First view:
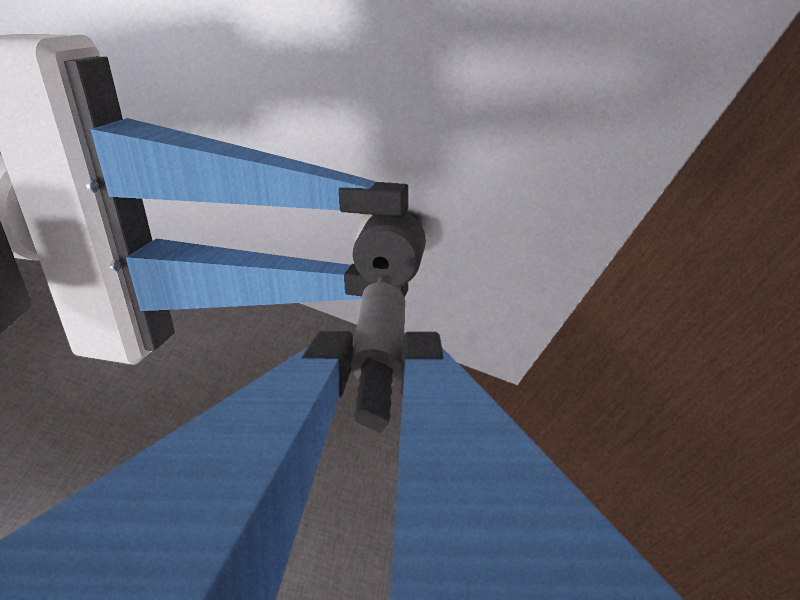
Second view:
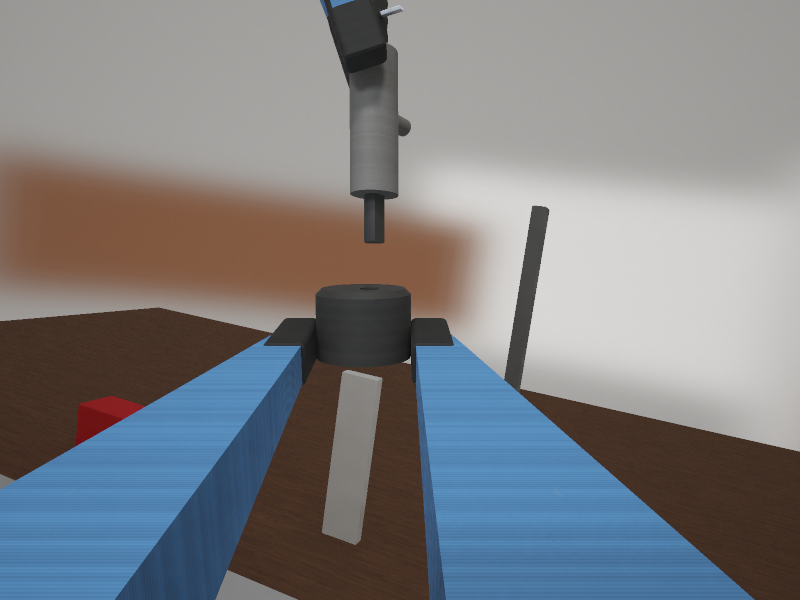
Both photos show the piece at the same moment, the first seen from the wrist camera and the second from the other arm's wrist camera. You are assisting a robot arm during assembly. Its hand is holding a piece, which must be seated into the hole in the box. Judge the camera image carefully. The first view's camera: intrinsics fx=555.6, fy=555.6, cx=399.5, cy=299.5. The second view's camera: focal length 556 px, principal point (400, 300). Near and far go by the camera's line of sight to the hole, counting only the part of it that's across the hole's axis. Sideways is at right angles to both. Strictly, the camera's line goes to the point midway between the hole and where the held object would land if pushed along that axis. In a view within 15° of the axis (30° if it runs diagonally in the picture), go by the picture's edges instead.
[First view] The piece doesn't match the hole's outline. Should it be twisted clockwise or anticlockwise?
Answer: anticlockwise
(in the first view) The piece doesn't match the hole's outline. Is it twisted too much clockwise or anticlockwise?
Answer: clockwise
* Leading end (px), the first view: (385, 282)
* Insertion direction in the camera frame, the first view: [0.15, -0.48, 0.86]
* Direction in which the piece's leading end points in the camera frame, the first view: [0.02, -0.48, 0.87]
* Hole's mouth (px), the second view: (371, 288)
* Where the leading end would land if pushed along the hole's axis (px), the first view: (391, 267)
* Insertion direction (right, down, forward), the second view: [0.00, 0.99, 0.12]
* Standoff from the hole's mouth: 11.5 mm
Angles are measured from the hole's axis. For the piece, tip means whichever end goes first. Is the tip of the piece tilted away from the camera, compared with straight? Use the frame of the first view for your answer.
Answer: Yes
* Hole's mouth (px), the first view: (380, 264)
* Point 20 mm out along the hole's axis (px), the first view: (369, 290)
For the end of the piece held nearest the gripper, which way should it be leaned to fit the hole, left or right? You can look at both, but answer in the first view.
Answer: left
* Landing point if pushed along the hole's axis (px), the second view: (375, 287)
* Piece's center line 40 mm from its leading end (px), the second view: (374, 87)
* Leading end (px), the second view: (374, 242)
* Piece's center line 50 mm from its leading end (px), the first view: (376, 371)
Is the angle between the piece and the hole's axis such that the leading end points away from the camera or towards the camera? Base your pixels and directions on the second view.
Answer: Towards
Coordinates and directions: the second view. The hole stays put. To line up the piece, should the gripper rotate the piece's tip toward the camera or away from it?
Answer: Rotate the tip 7° away from the camera.
